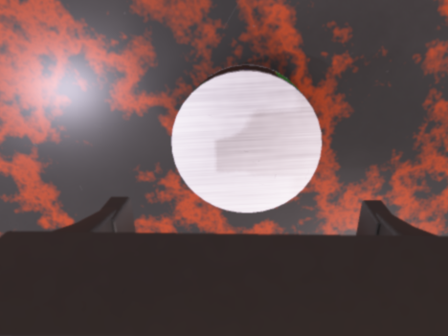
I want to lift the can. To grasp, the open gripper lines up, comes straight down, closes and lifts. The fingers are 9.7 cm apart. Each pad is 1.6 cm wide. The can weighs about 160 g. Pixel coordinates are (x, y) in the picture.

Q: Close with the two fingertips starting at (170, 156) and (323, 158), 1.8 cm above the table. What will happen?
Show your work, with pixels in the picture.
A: Way in: clear.
The fingers overlap it by 1.7 cm from their tips.
Width at the pads: 8.3 cm
Once gripped, the pads press on it about 5° from head-on.
Weight: about 160 g
Center of mass: (246, 138), 1.2 cm horizontally from the middle of where it's gripped
The pads can hold that.
Answer: It's held firmly, and lifts cleanly.
